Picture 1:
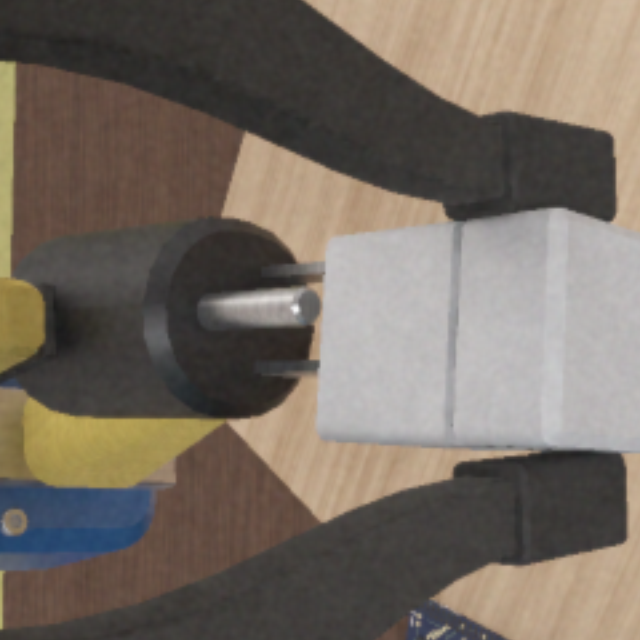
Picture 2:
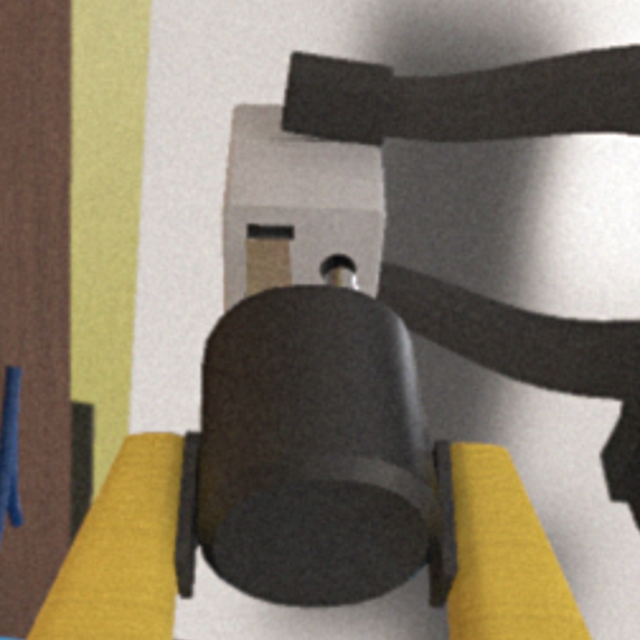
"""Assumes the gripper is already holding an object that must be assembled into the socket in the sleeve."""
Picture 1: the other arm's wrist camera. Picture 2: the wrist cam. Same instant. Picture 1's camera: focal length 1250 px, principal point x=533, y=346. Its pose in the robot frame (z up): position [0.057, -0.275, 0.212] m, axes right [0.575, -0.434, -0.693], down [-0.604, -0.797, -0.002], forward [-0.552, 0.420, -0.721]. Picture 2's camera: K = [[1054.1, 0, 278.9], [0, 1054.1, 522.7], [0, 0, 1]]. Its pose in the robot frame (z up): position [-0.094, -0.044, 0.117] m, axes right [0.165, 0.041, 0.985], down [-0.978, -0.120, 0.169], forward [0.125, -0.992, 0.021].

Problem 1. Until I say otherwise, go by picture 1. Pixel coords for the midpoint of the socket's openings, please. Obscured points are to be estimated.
x=399, y=348
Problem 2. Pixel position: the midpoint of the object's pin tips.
x=344, y=312
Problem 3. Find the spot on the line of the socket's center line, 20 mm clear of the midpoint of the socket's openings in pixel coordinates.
x=287, y=353
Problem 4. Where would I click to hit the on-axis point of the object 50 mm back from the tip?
x=96, y=326
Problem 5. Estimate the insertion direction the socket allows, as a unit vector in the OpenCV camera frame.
[0.78, -0.03, -0.62]
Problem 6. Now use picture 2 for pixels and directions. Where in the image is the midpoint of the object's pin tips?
x=300, y=279
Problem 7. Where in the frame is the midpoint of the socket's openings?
x=301, y=268
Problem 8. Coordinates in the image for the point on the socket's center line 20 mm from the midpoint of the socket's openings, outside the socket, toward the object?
x=300, y=347
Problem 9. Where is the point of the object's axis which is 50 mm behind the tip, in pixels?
x=319, y=527
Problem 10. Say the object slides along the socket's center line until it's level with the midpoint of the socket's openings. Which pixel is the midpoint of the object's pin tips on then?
x=300, y=241
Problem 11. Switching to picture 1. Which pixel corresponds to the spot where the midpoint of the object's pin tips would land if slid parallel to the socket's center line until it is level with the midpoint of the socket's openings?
x=403, y=307
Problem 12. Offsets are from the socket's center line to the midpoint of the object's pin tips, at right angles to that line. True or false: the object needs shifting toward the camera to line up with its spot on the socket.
True
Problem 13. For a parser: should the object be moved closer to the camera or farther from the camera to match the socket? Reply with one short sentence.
It should be moved closer to the camera.
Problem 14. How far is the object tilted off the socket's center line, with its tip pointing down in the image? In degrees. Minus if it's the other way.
0.7
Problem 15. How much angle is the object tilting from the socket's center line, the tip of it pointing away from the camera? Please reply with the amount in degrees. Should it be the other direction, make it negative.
3.0
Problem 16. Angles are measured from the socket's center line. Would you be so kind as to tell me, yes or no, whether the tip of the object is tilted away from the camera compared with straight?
Yes
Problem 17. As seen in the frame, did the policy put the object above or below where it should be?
Above
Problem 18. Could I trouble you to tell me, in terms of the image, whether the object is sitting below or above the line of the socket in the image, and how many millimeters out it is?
Above, 4.8 mm
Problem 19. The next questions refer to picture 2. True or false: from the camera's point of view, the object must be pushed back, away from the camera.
True
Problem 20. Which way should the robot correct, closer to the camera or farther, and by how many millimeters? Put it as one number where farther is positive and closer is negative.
+4.9 mm
